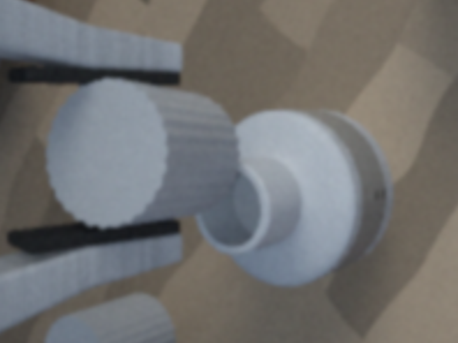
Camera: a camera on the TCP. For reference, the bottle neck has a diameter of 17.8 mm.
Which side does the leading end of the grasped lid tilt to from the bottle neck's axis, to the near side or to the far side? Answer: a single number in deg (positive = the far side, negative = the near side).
11
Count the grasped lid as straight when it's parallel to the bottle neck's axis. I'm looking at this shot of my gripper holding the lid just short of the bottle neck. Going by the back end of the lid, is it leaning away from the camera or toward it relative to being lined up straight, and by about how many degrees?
Toward the camera, 11°
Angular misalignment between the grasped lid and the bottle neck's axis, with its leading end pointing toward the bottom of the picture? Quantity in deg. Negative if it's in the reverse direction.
3
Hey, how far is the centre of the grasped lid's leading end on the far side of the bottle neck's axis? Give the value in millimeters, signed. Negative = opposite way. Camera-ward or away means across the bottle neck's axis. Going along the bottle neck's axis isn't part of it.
6
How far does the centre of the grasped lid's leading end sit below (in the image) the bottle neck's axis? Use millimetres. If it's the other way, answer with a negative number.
-11
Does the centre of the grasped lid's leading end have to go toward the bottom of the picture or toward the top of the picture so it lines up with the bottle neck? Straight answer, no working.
Down
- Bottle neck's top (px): (229, 207)
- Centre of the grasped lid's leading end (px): (185, 154)
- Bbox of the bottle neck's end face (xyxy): [193, 160, 268, 255]
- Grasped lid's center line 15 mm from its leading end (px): (139, 153)
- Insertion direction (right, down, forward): [0.54, 0.00, 0.84]
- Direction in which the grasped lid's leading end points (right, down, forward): [0.38, 0.08, 0.92]
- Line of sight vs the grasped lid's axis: 31°
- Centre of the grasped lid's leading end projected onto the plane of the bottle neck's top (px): (197, 153)
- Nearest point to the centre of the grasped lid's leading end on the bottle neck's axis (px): (218, 210)
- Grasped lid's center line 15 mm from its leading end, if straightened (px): (126, 159)
